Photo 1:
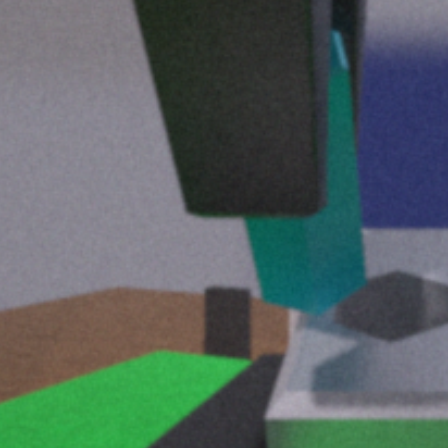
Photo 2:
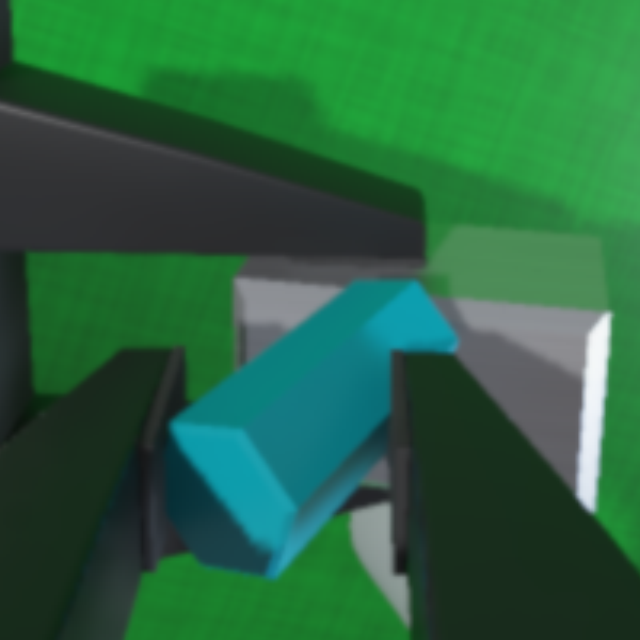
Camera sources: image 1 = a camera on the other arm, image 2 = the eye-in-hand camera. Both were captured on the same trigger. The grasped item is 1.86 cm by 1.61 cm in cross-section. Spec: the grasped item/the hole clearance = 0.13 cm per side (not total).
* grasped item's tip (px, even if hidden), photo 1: (313, 273)
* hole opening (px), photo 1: (394, 303)
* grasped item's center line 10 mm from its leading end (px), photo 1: (306, 229)
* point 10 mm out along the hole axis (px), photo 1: (393, 248)
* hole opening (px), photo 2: (392, 402)
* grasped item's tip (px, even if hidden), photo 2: (398, 335)
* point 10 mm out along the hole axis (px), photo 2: (381, 442)
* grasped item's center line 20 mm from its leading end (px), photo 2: (322, 405)
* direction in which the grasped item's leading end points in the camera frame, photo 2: [0.47, -0.20, 0.86]
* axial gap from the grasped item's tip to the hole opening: 4.8 mm
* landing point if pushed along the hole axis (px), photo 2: (403, 318)
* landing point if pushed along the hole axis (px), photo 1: (315, 299)
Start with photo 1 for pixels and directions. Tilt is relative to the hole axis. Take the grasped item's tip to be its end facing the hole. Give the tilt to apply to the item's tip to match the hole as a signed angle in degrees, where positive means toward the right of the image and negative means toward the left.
-2°
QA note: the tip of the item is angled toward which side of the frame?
Right
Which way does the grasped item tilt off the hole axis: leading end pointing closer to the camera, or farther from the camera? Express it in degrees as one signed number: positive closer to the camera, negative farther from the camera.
-18
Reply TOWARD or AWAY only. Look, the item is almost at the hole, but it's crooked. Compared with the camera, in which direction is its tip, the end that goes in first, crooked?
AWAY
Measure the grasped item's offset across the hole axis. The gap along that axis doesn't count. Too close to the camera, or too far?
Too far.
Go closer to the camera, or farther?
Closer.
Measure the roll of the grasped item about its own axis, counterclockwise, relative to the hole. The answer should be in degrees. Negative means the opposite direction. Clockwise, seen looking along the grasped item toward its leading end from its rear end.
13
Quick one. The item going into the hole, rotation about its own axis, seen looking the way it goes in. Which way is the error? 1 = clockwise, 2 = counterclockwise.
2
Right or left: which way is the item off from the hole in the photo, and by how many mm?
Left, 12.7 mm
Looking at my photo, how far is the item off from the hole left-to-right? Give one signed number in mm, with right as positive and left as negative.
-12.7 mm
